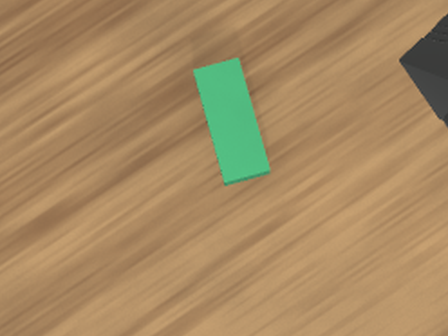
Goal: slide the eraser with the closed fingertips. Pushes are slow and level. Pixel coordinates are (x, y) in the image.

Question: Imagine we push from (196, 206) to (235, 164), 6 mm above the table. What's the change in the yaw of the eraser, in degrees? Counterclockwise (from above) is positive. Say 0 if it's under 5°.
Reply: 28
